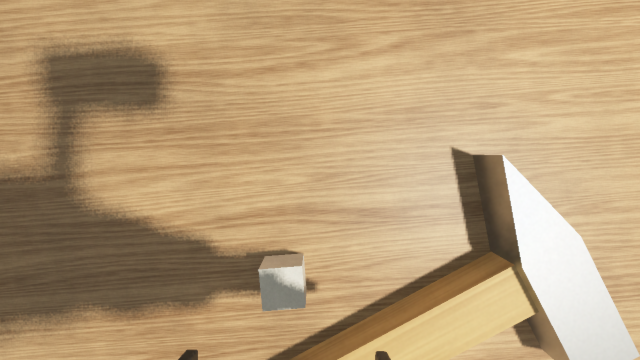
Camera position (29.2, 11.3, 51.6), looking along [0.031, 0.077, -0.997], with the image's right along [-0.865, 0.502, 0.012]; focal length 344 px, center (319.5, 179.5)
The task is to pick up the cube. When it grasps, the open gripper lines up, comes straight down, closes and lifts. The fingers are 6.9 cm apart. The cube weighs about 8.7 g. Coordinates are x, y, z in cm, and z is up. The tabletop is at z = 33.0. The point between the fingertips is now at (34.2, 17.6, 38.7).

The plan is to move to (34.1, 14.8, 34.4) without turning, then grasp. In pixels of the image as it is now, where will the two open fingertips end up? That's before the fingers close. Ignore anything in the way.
(200, 258) and (336, 260)

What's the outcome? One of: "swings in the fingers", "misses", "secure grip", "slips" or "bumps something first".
slips

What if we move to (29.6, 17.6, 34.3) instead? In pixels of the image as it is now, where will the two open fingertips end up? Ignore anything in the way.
(303, 260) and (437, 262)
